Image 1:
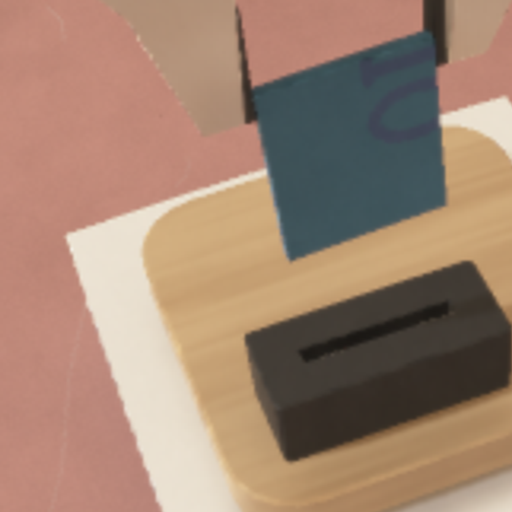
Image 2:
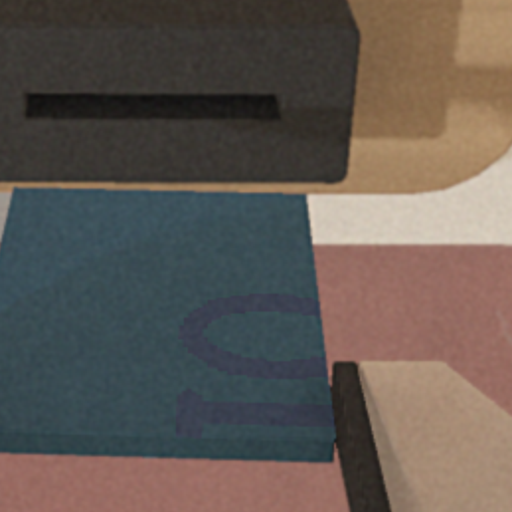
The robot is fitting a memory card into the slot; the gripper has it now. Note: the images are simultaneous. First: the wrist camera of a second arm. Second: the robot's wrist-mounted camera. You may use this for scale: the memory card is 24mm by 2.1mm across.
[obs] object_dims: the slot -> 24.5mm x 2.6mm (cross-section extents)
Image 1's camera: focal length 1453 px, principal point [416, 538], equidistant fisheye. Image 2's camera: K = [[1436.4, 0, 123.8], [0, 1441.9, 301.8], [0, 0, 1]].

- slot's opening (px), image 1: [377, 330]
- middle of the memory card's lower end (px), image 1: [366, 229]
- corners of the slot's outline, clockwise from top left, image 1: [298, 349], [448, 299], [454, 311], [304, 362]
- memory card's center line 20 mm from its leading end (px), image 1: [351, 129]
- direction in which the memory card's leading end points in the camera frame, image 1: [0.07, 0.49, 0.87]
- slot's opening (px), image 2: [153, 107]
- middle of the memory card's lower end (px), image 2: [159, 200]
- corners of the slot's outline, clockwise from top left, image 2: [24, 94], [282, 95], [281, 120], [25, 119]
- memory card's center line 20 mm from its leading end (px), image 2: [151, 339]
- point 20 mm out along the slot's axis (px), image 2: [157, 205]
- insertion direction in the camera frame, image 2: [0.00, -0.52, 0.85]
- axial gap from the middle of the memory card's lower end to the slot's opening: 21.0 mm
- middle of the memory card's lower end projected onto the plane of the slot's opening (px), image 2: [154, 97]
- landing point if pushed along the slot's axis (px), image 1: [375, 325]

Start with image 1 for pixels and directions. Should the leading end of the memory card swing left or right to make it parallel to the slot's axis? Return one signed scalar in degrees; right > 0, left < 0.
-2

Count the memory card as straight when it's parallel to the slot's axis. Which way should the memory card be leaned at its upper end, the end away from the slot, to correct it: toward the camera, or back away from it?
Back away from it

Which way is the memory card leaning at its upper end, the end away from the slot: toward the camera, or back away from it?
Toward the camera

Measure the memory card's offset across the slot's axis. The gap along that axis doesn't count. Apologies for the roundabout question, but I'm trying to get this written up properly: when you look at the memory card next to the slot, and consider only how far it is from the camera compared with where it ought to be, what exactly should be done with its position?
Move it closer to the camera

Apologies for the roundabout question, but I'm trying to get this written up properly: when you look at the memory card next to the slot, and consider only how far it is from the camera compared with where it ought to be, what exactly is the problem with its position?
It's too far from the camera
